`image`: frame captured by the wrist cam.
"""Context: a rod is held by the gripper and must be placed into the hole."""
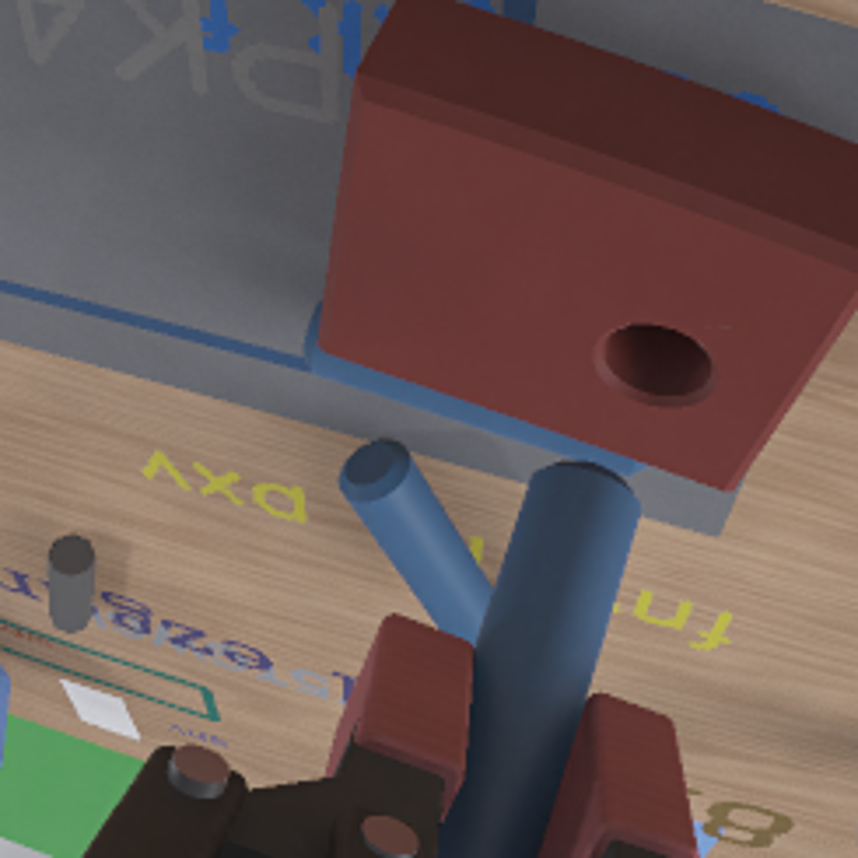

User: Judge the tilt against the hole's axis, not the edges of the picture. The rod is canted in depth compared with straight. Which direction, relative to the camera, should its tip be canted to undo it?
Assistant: Away from the camera
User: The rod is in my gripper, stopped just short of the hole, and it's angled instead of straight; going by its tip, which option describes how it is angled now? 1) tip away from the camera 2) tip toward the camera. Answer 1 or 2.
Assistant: 2
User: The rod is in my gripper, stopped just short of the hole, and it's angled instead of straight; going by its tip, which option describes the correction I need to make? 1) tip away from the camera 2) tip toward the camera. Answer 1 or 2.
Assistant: 1
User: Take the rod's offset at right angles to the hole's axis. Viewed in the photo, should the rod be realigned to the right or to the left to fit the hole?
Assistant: Right
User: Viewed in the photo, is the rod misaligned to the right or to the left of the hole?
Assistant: Left
